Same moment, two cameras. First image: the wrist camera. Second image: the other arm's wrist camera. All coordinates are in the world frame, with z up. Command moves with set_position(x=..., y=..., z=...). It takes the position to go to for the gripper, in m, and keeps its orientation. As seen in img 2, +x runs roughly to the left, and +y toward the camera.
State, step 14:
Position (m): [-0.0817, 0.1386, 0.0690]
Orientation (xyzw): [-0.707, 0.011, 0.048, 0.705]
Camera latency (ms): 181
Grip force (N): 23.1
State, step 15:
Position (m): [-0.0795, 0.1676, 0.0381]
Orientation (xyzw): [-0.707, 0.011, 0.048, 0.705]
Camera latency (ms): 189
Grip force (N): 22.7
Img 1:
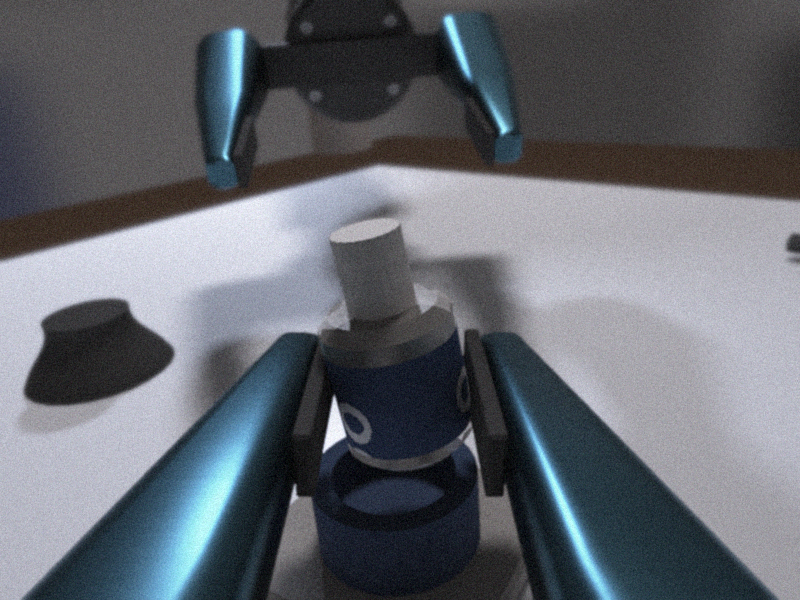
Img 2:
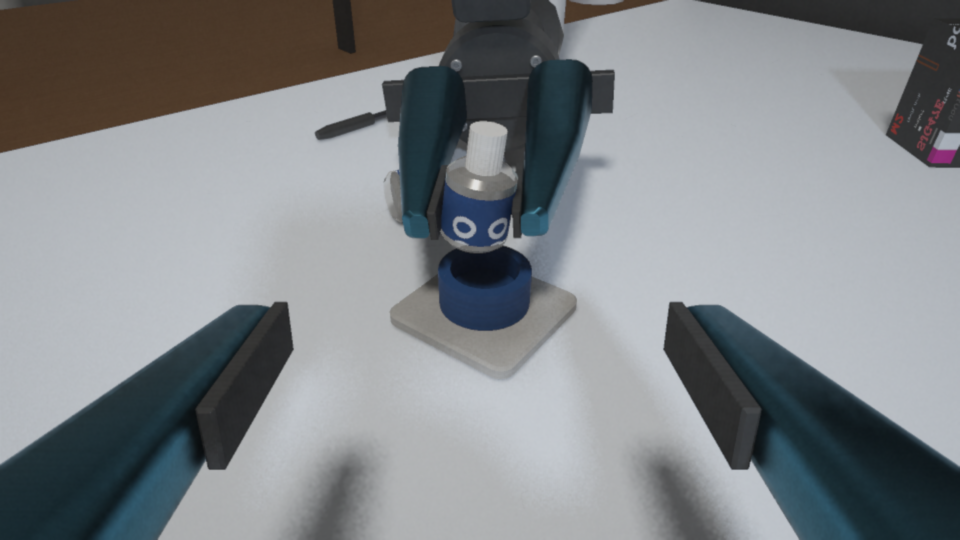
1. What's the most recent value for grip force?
22.7 N

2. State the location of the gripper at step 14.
[-0.0817, 0.1386, 0.0690]

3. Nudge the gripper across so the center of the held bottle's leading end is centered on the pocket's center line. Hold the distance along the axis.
set_position(x=-0.0837, y=0.1707, z=0.0381)
